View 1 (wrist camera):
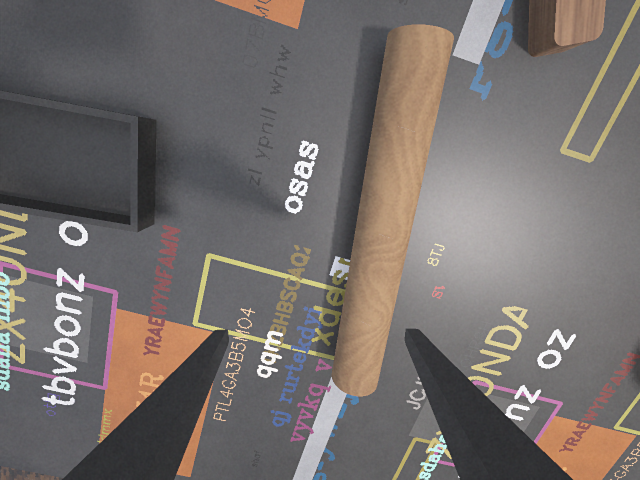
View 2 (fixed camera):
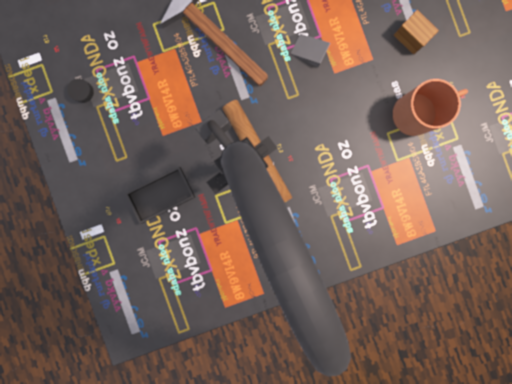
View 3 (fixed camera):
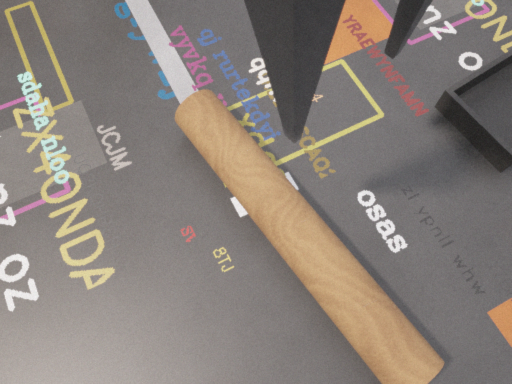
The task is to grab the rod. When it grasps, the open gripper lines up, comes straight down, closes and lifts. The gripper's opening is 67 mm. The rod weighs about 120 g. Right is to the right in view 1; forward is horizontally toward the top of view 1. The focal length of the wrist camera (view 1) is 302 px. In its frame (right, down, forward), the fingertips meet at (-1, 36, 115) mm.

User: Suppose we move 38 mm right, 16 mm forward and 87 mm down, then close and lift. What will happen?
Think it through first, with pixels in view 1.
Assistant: Open fingertips: (323, 232) and (427, 232)
Their height above the table: 13 mm
Way in: clear.
The fingers overlap it by 21 mm from their tips.
Width at the pads: 34 mm
Once gripped, the pads press on it about 5° from head-on.
Weight: about 120 g
Center of mass: (381, 236), 2 mm horizontally from the middle of where it's gripped
The pads can hold that.
Answer: It's held firmly, and lifts cleanly.
